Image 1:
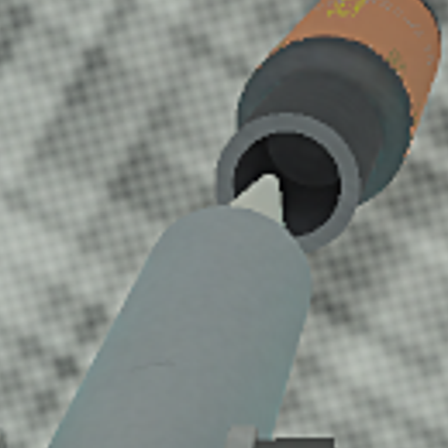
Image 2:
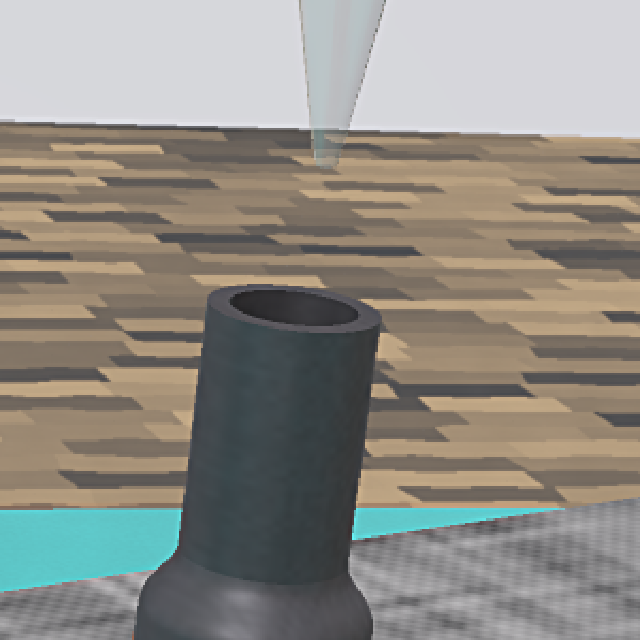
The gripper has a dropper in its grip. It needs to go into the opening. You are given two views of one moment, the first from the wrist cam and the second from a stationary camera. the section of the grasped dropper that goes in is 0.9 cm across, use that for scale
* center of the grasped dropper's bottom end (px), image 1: [268, 184]
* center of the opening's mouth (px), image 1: [287, 184]
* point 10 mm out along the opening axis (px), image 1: [270, 212]
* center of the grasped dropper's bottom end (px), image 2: [326, 164]
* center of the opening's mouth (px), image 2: [294, 307]
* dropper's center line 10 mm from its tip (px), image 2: [337, 41]
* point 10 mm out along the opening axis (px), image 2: [309, 184]
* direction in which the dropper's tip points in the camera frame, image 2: [-0.03, 0.90, 0.43]
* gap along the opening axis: 11 mm
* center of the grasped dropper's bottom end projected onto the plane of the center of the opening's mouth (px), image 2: [308, 301]
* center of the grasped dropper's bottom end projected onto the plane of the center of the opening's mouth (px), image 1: [287, 155]
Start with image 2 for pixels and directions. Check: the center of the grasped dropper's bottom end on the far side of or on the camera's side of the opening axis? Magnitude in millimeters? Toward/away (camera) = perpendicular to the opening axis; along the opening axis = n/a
3 mm to the far side
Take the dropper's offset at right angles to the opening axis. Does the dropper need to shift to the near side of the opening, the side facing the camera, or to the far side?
near
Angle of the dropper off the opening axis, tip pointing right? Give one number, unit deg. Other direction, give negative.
2
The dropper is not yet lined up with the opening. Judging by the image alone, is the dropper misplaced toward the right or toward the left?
Toward the right
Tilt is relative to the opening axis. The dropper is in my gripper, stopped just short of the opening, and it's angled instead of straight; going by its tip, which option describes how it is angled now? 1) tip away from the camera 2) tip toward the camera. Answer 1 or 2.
1
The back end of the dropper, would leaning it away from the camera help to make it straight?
Yes
